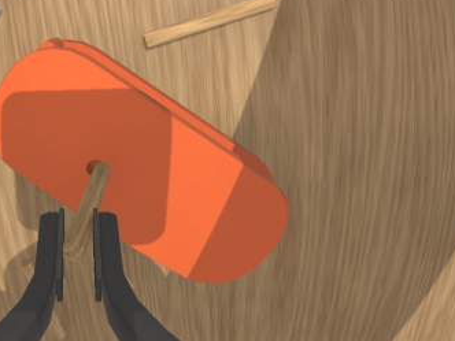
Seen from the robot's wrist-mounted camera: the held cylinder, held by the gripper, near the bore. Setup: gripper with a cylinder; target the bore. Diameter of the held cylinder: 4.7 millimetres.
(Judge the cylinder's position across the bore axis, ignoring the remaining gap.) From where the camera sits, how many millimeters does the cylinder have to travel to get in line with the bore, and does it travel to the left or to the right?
1.9 mm, to the left
